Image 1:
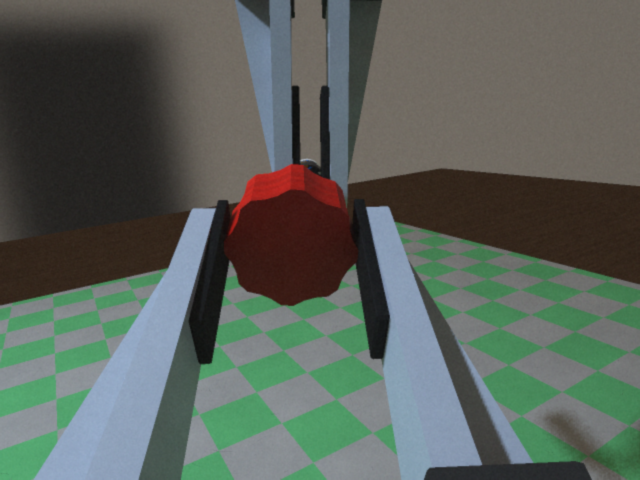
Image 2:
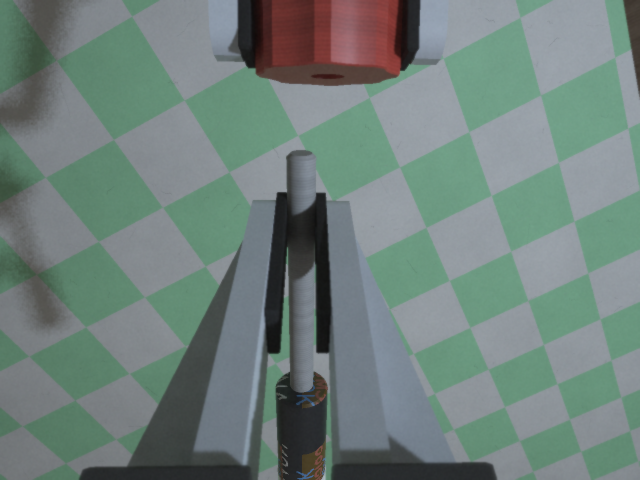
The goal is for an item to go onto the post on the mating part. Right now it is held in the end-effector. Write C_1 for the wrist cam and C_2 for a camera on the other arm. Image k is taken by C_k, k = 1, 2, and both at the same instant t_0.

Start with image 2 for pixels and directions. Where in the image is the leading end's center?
(327, 76)
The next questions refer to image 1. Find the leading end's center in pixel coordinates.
(292, 220)
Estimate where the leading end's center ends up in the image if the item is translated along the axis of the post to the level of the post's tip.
(293, 209)
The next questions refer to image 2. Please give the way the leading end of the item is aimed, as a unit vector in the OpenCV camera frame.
[-0.01, 0.98, 0.20]
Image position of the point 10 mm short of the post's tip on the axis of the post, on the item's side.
(301, 101)
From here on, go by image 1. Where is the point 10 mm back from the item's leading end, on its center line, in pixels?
(292, 241)
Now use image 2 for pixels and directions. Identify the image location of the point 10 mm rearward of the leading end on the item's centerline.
(328, 19)
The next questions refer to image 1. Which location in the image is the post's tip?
(312, 208)
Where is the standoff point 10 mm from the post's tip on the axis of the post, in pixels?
(313, 214)
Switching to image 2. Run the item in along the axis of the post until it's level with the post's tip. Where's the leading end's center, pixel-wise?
(325, 152)
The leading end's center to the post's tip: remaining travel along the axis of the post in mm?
14.6 mm
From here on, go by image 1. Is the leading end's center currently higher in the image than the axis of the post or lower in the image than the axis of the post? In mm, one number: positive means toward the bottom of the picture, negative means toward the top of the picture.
0.3
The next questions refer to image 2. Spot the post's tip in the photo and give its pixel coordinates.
(301, 152)
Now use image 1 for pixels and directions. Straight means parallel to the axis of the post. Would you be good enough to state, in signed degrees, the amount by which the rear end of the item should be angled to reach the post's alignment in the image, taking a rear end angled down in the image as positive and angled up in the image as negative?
-15°
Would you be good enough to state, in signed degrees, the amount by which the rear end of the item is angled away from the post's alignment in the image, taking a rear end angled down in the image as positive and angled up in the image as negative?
+15°
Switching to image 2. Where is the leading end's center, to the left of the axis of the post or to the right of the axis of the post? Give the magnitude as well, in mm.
Right, 4.9 mm
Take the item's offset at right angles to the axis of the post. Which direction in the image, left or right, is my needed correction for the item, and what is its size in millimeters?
Left, 4.9 mm
